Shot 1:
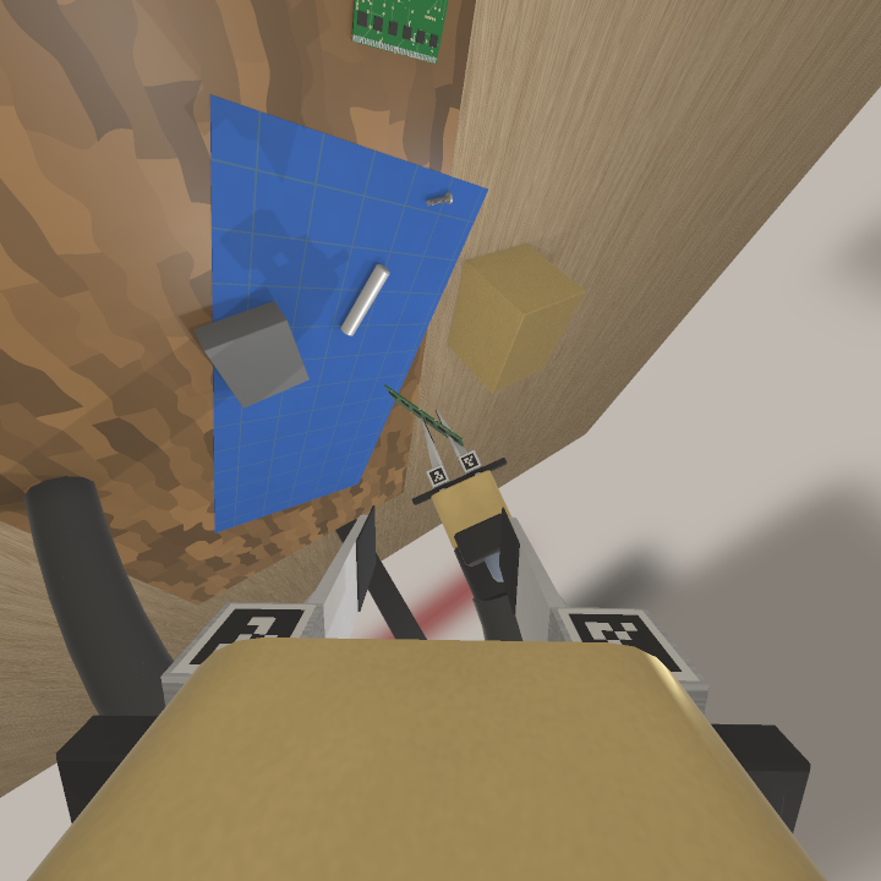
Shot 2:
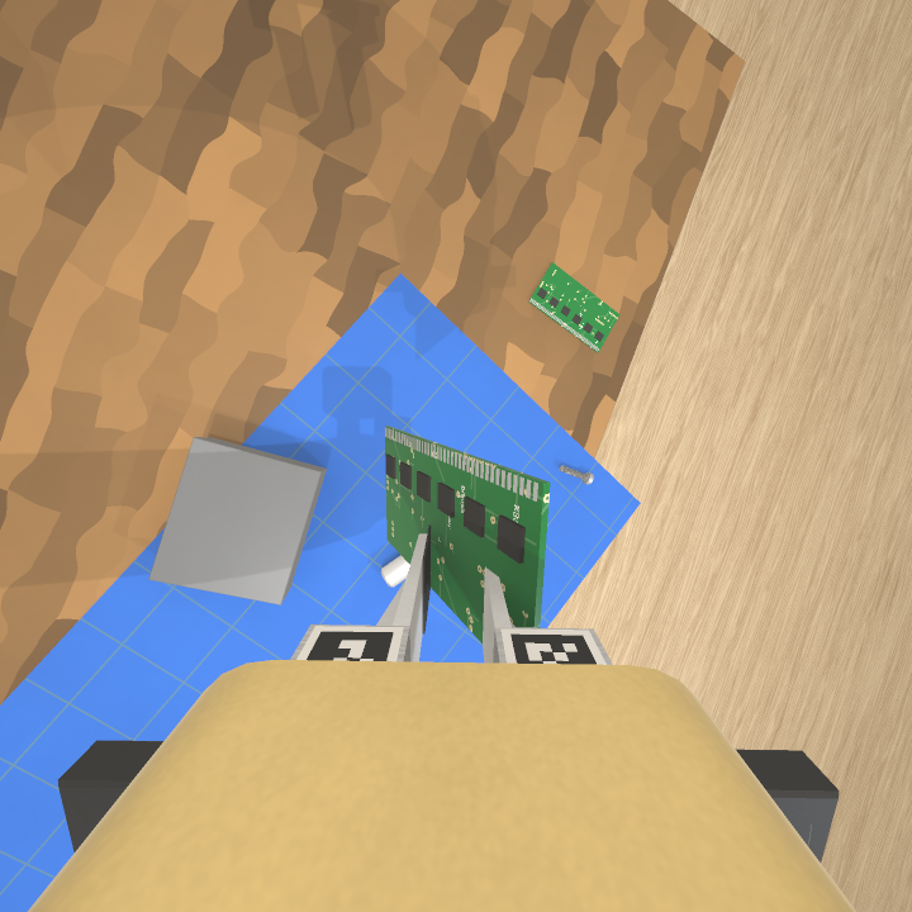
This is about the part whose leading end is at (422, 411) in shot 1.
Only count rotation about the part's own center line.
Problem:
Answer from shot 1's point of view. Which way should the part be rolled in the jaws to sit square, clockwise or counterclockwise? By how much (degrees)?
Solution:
Clockwise, 30°

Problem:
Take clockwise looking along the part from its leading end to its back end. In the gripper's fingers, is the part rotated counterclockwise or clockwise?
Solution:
Counterclockwise

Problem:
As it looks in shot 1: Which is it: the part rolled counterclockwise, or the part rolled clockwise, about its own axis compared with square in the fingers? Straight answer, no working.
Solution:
Counterclockwise

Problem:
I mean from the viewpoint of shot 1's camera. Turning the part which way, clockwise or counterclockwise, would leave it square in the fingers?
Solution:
Clockwise
